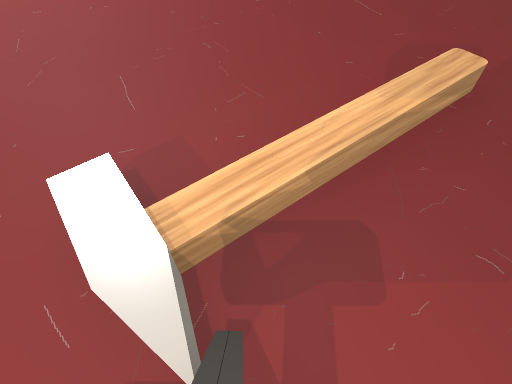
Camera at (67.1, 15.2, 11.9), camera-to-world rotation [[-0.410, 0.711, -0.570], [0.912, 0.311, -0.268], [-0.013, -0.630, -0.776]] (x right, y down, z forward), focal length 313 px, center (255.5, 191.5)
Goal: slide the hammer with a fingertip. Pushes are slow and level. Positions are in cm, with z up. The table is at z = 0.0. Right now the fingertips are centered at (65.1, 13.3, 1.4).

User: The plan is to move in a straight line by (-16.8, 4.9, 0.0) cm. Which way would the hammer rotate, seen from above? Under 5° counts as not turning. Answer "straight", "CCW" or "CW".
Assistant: straight

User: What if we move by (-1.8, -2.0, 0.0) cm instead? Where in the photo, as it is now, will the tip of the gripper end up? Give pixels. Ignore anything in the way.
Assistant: (203, 266)

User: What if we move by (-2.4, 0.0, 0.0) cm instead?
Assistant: (260, 272)

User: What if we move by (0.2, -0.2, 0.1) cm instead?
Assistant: (221, 341)
